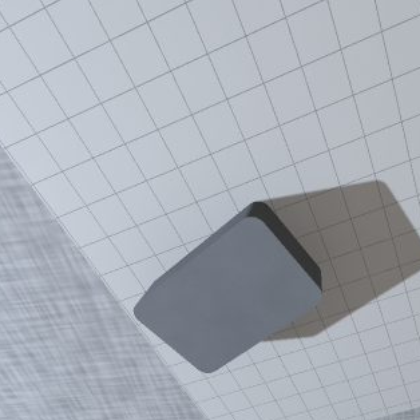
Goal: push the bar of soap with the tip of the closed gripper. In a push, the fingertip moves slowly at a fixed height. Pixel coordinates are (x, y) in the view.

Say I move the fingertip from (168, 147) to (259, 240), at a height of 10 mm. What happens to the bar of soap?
It slides, and turns clockwise by about 20° (seen from above).
